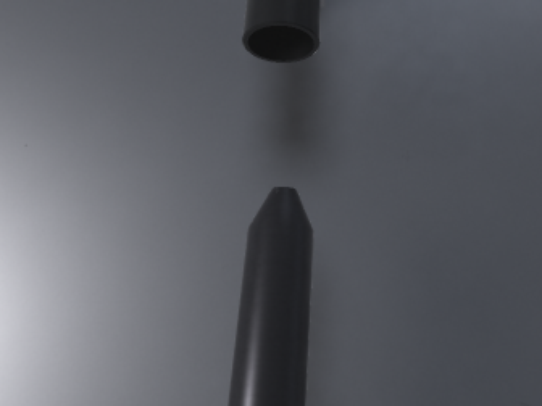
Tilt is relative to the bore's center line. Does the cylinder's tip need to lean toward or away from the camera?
It needs to lean away from the camera.

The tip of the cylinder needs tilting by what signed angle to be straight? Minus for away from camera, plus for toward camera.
-3°

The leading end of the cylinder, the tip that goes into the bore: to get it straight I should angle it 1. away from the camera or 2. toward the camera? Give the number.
1

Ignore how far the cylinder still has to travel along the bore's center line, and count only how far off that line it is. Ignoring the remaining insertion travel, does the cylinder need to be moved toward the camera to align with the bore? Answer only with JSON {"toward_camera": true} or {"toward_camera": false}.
{"toward_camera": true}

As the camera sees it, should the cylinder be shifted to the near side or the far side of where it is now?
the near side

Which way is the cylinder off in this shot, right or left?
It's off to the right.

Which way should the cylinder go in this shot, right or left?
It should go left.

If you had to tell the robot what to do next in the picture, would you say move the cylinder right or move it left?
I'd say move it left.

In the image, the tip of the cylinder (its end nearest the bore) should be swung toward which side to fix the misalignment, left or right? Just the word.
left

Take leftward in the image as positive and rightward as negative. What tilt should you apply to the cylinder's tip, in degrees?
2°

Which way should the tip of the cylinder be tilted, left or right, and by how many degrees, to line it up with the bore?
Left, 2 degrees
